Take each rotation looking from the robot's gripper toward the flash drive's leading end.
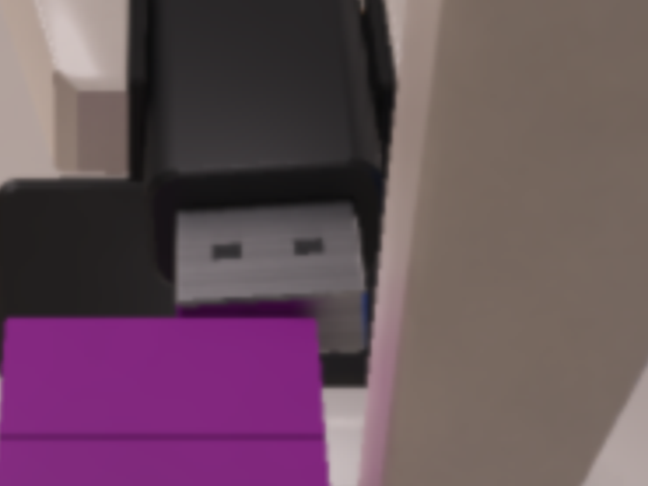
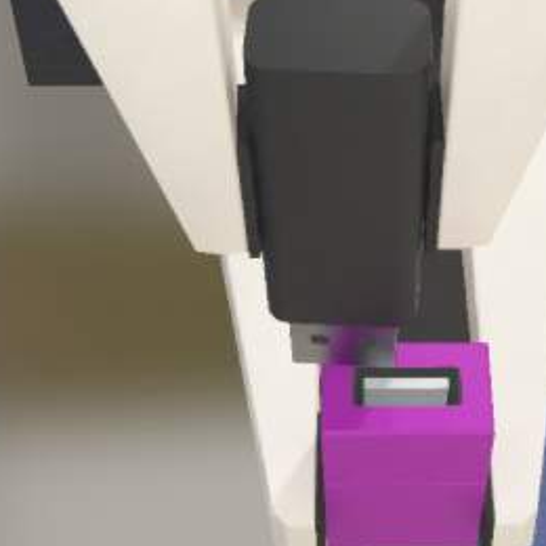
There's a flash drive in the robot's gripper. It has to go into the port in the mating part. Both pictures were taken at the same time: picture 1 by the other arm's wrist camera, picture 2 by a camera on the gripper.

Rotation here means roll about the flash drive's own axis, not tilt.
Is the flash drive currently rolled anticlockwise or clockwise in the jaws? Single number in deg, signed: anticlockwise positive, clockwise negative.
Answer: -4.8
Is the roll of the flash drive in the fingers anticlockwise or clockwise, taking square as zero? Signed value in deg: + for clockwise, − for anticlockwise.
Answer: +4.8
